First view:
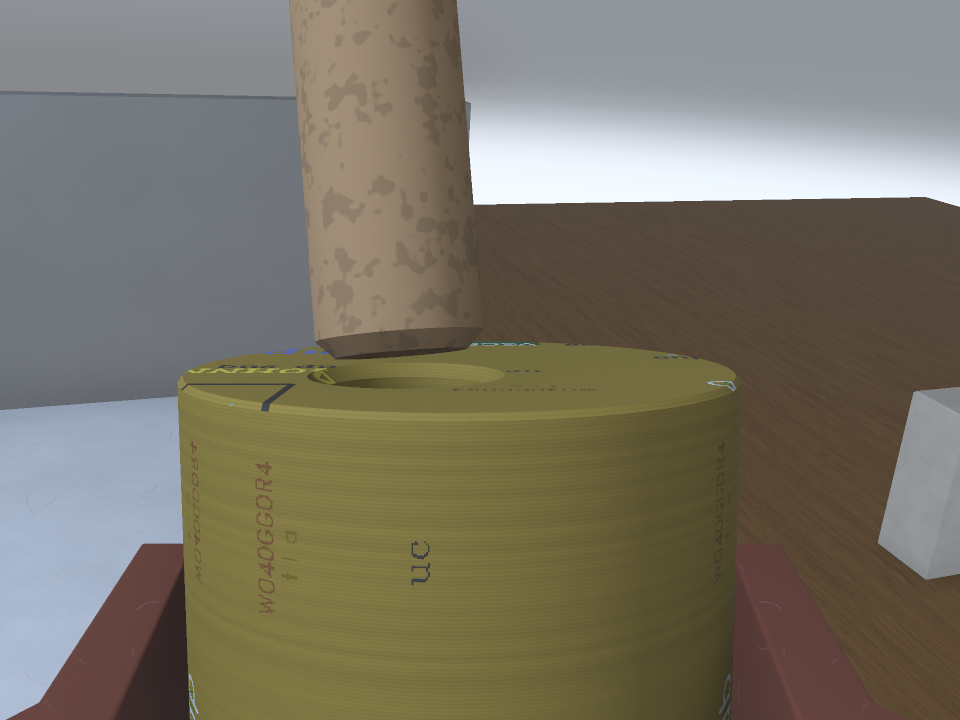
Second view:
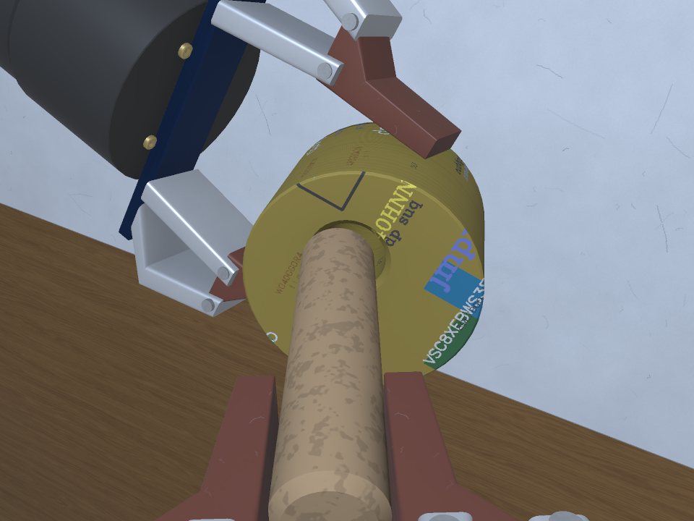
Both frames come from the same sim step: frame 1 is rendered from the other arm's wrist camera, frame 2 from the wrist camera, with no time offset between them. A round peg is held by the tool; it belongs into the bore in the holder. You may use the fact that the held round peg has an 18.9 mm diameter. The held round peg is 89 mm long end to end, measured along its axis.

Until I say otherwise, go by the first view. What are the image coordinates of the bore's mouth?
x=406, y=374
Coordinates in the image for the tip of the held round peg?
x=401, y=353
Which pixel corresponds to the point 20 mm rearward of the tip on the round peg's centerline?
x=387, y=177
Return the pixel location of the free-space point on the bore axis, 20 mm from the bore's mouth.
x=404, y=198
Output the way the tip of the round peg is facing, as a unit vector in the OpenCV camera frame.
[0.08, 1.00, -0.03]
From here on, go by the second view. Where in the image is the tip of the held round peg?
x=338, y=257
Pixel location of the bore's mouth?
x=348, y=259
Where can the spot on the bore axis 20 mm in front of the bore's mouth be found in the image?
x=334, y=296
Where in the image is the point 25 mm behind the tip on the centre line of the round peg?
x=336, y=306
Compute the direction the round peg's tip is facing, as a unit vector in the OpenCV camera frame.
[0.00, -0.46, 0.89]
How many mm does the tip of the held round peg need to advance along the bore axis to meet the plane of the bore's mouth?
2.7 mm
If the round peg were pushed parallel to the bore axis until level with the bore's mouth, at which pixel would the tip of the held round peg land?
x=339, y=253
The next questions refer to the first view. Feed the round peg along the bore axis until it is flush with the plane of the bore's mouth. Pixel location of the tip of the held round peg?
x=401, y=377
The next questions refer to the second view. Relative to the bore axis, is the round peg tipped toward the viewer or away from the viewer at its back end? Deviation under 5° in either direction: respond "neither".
neither
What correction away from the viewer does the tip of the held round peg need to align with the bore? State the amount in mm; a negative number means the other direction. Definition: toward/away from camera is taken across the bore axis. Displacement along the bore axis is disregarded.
0.7
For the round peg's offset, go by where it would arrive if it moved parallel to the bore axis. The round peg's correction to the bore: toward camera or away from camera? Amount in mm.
Away from camera, 0.7 mm.
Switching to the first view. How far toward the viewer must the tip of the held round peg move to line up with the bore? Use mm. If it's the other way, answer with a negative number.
-2.8
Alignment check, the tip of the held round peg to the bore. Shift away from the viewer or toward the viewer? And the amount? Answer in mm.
2.8 mm away
